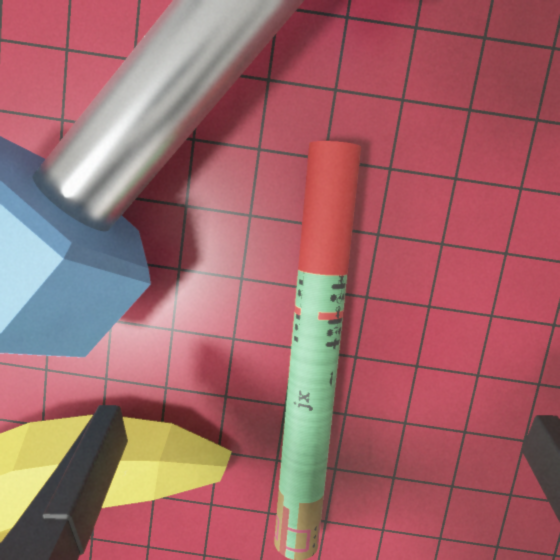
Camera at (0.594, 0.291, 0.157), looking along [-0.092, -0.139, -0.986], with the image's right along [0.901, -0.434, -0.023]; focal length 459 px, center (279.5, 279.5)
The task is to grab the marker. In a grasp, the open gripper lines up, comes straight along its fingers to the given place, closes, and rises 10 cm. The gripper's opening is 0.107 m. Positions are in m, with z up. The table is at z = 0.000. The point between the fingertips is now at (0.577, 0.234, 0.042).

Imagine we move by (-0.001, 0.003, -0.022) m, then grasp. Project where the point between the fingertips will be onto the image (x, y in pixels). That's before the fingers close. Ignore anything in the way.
(313, 388)

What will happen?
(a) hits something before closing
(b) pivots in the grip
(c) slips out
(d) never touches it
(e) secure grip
d

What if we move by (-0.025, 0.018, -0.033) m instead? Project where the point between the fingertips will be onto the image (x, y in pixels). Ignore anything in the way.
(227, 365)

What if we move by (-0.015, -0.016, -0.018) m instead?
(298, 461)

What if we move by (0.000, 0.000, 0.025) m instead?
(332, 485)

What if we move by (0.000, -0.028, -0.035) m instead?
(350, 446)

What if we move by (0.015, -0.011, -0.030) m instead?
(374, 395)

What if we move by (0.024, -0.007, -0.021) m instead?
(400, 385)
